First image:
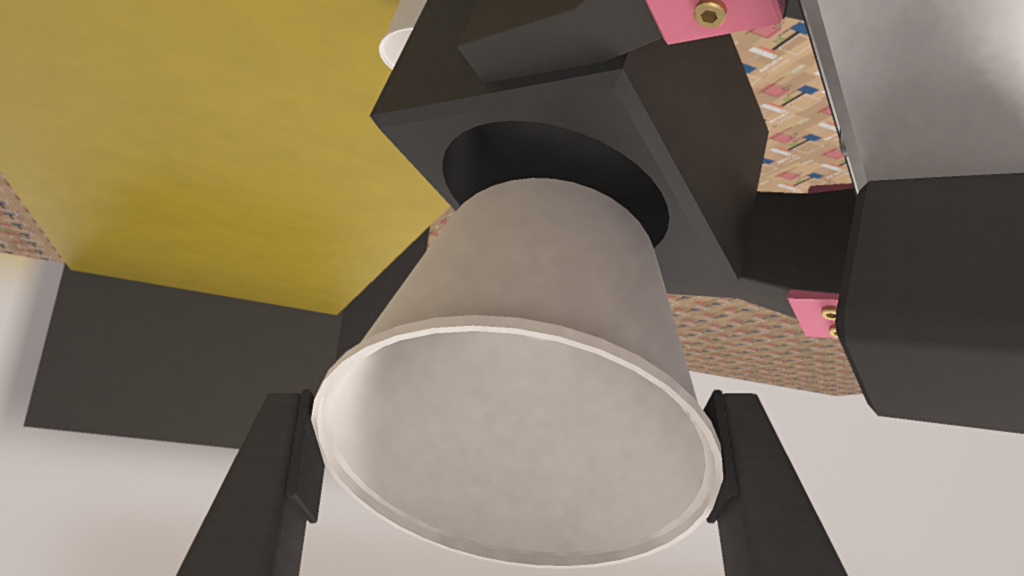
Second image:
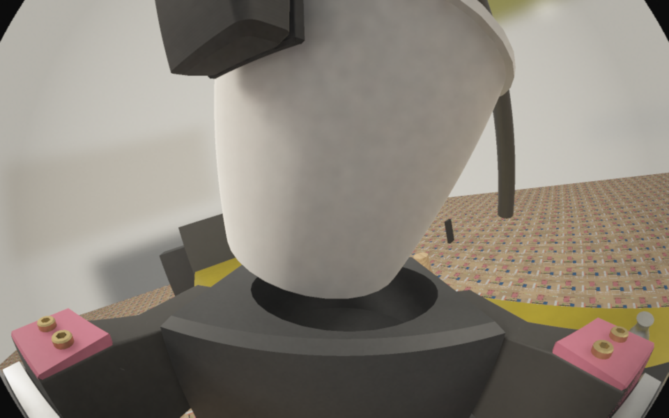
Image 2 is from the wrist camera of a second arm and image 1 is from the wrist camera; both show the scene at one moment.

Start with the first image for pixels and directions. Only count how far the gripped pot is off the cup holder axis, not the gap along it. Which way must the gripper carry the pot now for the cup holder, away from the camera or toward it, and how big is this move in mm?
Toward the camera, 7.5 mm.

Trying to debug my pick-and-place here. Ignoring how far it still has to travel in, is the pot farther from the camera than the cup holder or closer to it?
Farther

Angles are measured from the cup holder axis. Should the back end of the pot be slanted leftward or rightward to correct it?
It should be slanted leftward.

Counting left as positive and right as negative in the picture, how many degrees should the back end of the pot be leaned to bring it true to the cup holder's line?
5°

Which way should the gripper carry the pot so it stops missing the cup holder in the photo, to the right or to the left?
It should carry it to the left.

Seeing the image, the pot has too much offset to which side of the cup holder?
The right

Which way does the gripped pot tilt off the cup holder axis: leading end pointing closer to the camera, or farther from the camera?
Farther
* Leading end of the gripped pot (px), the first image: (546,267)
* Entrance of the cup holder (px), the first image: (552,200)
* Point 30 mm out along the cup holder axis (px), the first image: (508,328)
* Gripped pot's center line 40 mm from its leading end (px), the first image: (519,423)
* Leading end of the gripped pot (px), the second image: (315,238)
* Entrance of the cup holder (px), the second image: (344,282)
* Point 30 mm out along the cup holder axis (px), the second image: (347,166)
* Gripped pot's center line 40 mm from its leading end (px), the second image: (353,81)
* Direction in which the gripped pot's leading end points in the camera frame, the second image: [-0.23, 0.91, 0.33]
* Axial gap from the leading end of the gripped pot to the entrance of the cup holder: 11.3 mm
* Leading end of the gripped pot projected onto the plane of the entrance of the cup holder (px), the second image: (315,279)
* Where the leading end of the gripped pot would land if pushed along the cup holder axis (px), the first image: (561,223)

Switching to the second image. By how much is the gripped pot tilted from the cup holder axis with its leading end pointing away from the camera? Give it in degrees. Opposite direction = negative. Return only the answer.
+17

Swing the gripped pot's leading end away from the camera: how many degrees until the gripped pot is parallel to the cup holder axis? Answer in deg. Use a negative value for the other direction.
-17
